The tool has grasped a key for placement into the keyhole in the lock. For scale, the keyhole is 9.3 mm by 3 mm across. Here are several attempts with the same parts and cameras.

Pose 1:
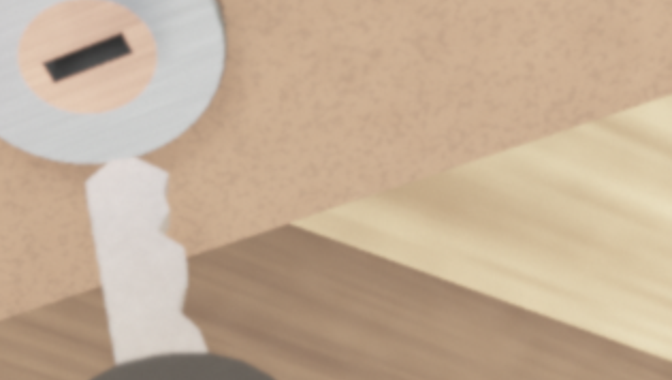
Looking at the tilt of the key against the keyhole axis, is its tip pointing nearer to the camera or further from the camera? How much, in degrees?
further, 1.4°

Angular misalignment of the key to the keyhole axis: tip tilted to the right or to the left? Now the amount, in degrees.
left, 6.1°
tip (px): [123, 167]
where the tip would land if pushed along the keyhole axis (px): [121, 111]

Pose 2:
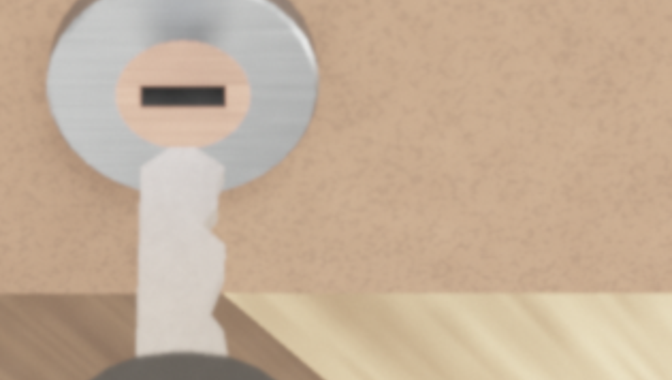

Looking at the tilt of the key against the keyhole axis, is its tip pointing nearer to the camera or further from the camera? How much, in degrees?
0.0°

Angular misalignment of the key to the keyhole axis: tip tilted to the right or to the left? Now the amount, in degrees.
0.0°
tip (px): [183, 155]
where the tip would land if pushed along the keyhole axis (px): [183, 96]

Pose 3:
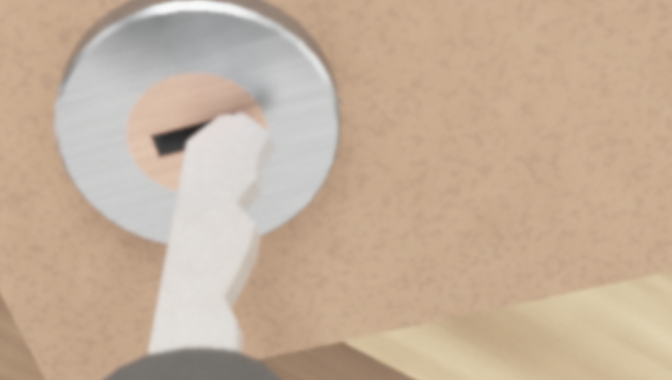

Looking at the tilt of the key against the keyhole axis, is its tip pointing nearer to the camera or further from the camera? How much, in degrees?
nearer, 14.8°

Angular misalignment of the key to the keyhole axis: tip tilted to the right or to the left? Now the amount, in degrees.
right, 5.8°
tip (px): [235, 122]
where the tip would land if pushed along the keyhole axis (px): [235, 119]

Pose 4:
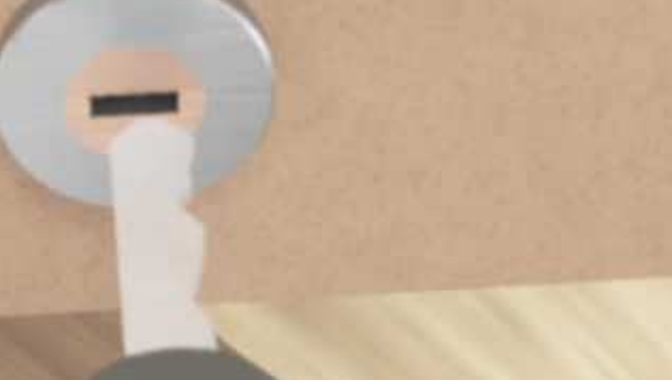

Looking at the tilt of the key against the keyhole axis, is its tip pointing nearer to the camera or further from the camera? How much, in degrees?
nearer, 6.6°

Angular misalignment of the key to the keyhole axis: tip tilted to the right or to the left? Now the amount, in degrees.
0.0°
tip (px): [150, 126]
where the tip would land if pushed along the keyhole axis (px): [148, 105]

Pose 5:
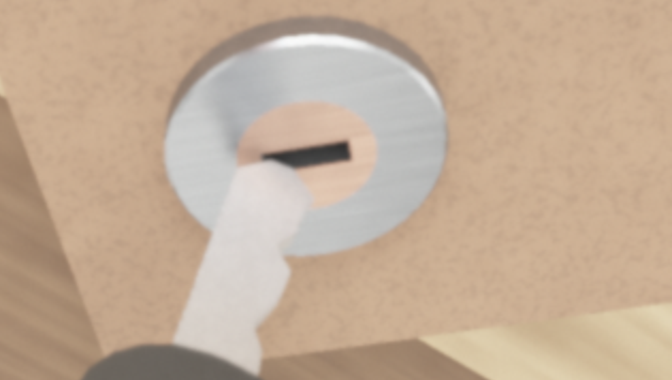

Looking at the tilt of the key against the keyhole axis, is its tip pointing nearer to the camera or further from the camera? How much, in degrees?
further, 3.7°

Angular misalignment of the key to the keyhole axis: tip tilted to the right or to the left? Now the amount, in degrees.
right, 14.3°
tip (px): [279, 172]
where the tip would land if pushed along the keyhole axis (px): [279, 169]

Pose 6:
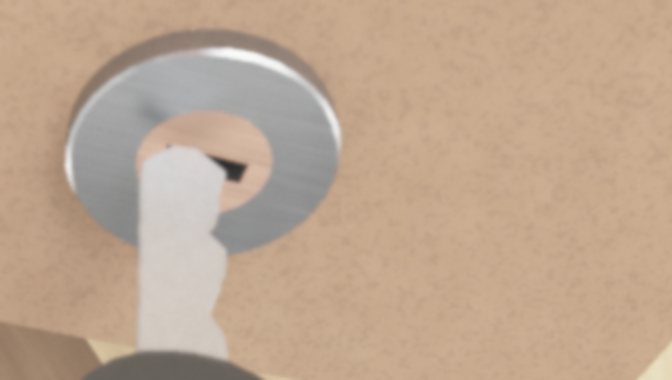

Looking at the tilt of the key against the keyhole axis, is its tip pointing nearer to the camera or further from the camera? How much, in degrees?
further, 0.7°

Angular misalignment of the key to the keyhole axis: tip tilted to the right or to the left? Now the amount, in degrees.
right, 2.1°
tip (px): [183, 155]
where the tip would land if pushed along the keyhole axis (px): [182, 140]
